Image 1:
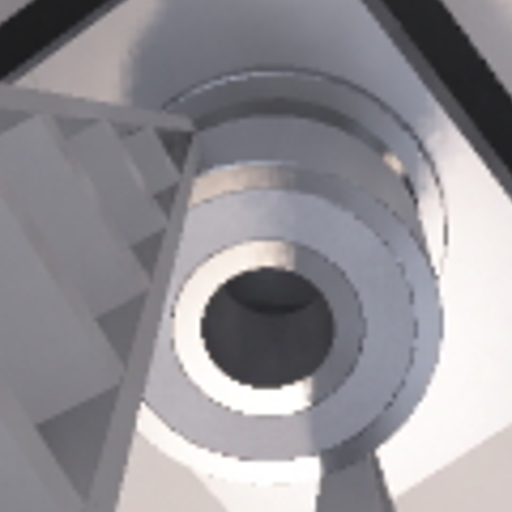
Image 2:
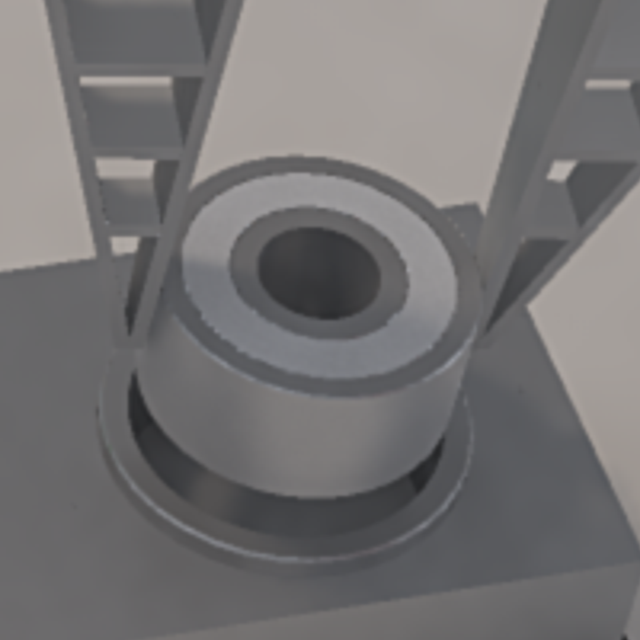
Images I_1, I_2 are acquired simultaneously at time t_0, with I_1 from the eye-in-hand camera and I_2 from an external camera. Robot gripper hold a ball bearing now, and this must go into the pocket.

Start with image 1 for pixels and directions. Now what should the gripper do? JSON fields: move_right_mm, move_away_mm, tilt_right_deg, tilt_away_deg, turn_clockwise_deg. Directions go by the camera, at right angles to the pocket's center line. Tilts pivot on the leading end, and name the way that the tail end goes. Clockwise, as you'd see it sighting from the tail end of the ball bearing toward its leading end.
{"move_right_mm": -0.1, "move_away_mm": 0.0, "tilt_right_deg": 0, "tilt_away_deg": 2, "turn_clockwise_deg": 0}
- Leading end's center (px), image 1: (274, 262)
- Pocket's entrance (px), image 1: (276, 236)
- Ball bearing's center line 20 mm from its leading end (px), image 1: (267, 329)
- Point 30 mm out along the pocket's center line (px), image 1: (266, 341)
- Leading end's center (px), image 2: (293, 373)
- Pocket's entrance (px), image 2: (285, 414)
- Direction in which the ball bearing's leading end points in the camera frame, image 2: [-0.02, 0.66, 0.75]
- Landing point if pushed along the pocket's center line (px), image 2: (285, 414)
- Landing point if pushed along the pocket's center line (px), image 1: (276, 236)
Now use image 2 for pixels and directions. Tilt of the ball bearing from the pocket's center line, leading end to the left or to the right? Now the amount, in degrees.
Left, 2 degrees
